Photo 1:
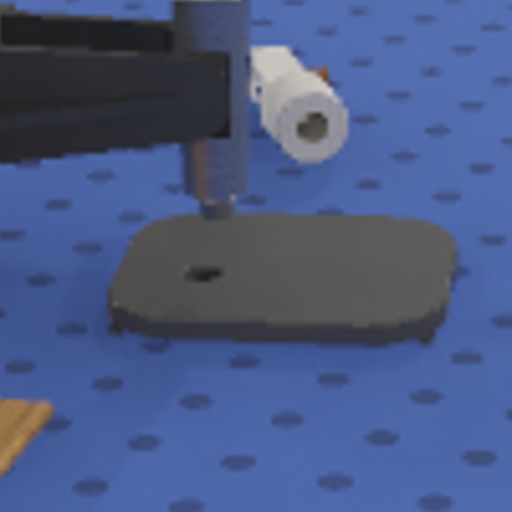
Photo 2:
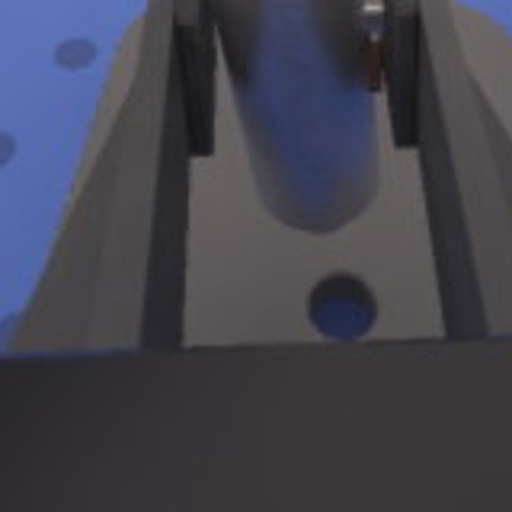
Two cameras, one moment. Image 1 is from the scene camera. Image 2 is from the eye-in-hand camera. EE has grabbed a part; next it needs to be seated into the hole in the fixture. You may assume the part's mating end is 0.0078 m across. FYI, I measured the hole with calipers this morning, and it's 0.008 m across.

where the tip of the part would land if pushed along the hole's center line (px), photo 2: (323, 278)
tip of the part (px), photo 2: (322, 208)
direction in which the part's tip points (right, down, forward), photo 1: [0.02, 0.95, 0.31]
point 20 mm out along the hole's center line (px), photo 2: (342, 187)
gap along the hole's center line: 12.3 mm
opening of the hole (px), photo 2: (342, 304)
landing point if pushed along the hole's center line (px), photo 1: (218, 269)

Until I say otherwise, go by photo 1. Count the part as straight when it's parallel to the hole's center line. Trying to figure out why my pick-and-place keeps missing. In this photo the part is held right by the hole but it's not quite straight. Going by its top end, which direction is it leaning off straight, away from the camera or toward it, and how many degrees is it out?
Away from the camera, 5.5°

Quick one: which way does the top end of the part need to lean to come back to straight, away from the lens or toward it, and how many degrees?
Toward the lens, 5.5°
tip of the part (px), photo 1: (216, 215)
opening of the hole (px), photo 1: (203, 273)
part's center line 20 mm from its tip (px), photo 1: (214, 124)
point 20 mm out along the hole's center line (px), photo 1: (199, 186)
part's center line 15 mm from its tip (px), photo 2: (307, 114)

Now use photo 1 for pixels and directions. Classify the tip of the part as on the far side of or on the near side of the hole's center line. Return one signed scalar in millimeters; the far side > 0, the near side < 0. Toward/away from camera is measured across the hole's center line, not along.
1.9

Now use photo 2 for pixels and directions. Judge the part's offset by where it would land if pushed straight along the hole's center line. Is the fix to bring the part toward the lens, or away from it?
Toward the lens, 3.2 mm.

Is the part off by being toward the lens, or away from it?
Away from the lens, 3.2 mm.

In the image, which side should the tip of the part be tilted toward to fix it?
Left
